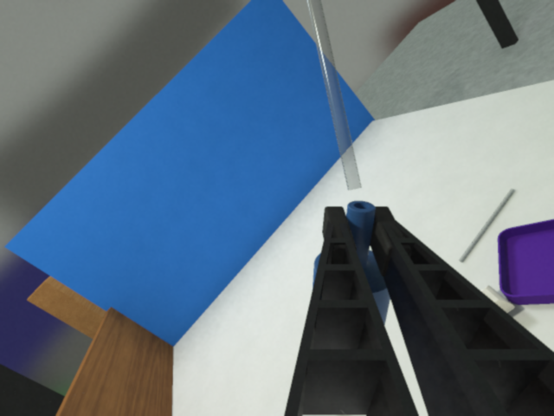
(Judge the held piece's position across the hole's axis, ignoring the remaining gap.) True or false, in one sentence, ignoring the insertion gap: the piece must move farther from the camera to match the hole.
True, it must move farther from the camera.
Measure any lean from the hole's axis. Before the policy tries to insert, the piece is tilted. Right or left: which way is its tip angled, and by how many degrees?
Right, 19 degrees
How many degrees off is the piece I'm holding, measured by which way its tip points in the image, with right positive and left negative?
19°
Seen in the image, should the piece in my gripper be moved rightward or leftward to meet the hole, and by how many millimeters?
Rightward, 3.7 mm
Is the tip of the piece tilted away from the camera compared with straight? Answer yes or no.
no
